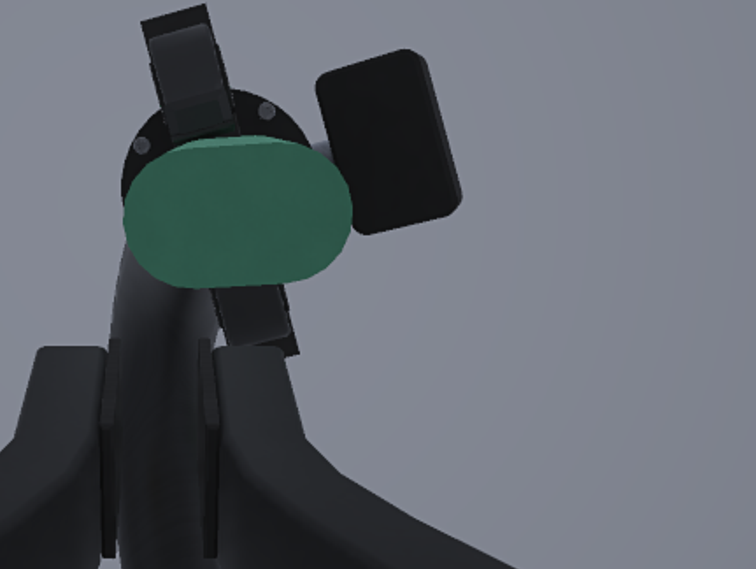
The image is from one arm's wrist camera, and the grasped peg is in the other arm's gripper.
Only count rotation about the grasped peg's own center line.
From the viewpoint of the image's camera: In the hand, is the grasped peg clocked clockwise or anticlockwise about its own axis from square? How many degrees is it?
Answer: clockwise, 11°
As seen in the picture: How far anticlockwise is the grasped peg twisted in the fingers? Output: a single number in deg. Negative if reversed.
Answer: -11
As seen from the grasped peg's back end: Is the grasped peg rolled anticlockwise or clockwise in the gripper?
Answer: anticlockwise
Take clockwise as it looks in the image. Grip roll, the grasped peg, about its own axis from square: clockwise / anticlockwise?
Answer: clockwise
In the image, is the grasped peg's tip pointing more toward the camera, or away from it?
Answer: toward
